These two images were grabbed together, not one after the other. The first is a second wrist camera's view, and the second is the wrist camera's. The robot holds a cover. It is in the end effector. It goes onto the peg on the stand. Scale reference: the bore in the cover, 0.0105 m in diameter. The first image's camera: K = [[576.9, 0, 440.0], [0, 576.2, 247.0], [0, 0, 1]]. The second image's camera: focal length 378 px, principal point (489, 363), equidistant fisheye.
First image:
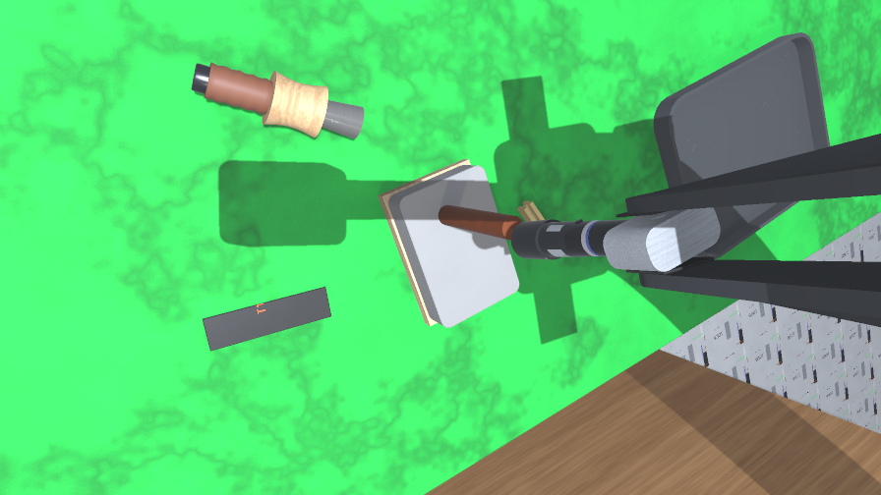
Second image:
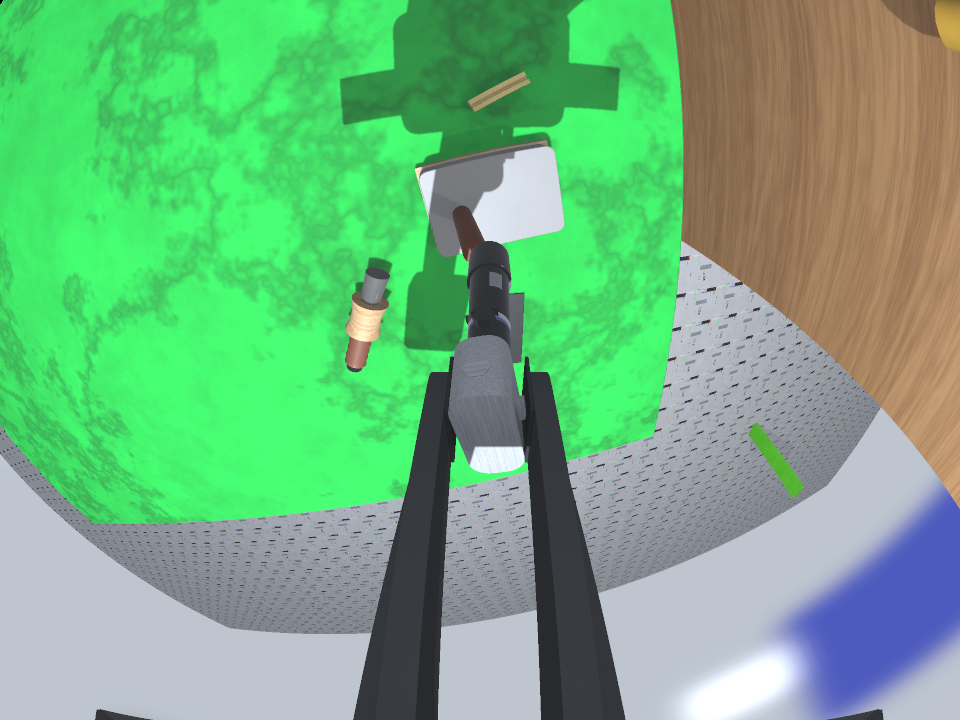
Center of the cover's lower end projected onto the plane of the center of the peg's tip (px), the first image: (514, 237)
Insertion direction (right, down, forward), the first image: [-0.44, -0.14, 0.89]
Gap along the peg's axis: 8.8 mm
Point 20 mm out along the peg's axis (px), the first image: (542, 233)
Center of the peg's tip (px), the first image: (513, 228)
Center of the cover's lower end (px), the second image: (489, 258)
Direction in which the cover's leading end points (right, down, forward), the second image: [0.00, -0.65, 0.76]
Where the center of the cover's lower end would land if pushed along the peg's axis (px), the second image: (485, 250)
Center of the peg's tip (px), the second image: (475, 252)
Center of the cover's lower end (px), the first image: (527, 240)
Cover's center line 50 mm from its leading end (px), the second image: (489, 340)
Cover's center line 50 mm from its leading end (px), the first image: (606, 238)
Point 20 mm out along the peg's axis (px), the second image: (482, 272)
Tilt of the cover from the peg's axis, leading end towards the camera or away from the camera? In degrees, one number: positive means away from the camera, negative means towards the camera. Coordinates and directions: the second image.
-0.3
